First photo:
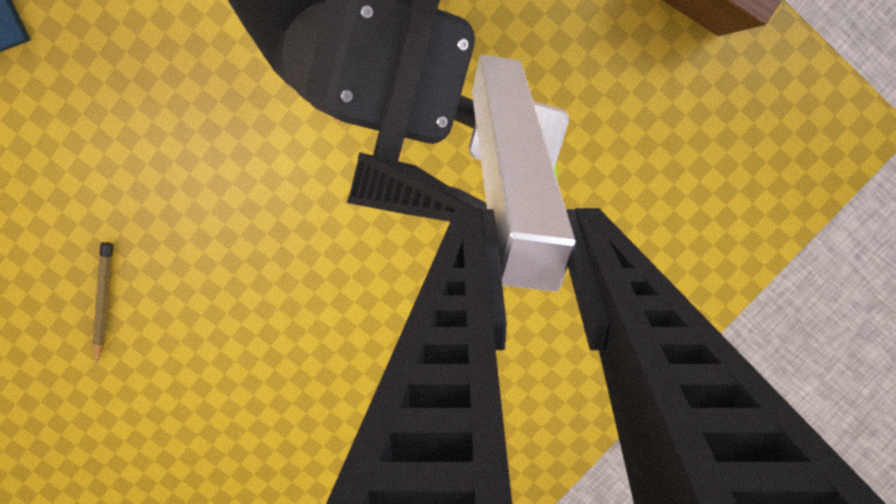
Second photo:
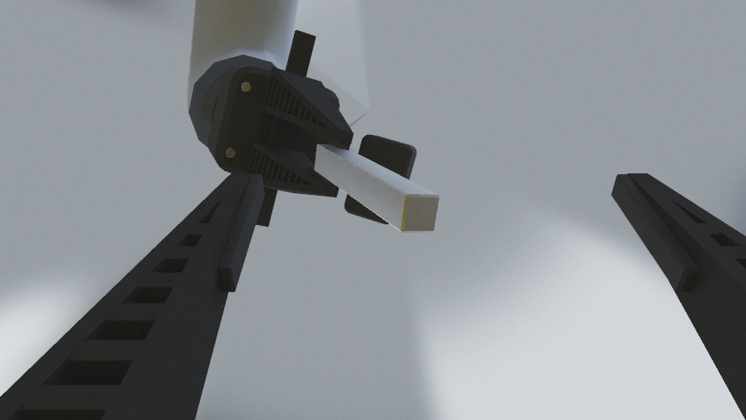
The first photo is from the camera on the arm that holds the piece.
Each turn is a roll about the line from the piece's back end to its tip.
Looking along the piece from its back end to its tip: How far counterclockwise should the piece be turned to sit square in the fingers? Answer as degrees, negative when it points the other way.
+10

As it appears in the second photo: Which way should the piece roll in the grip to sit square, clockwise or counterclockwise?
clockwise

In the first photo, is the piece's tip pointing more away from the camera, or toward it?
away

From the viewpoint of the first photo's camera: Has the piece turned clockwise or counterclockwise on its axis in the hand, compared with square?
clockwise
